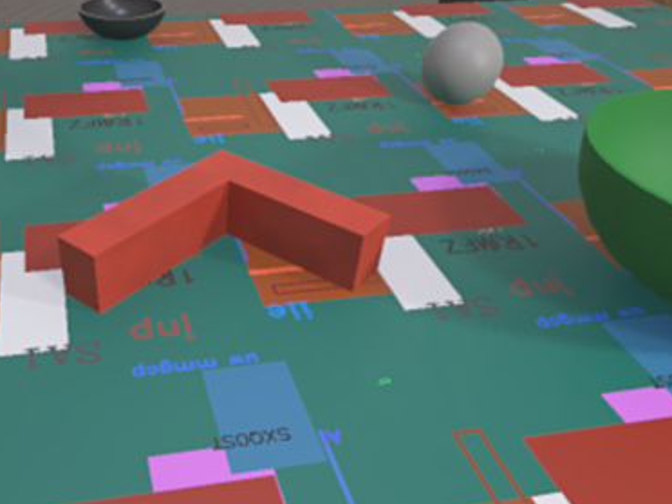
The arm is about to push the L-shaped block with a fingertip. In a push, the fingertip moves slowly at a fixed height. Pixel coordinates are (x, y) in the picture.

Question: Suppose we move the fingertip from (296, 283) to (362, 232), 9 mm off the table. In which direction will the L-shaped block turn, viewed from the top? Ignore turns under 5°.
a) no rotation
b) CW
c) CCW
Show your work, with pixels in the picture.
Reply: In the picture, it goes mostly right.
The center of mass is at (221, 225). Projected to the push's height, it's at (220, 237).
The push's line passes below the center of mass.
Pushing right, below the center of mass, turns it counterclockwise.
Answer: c
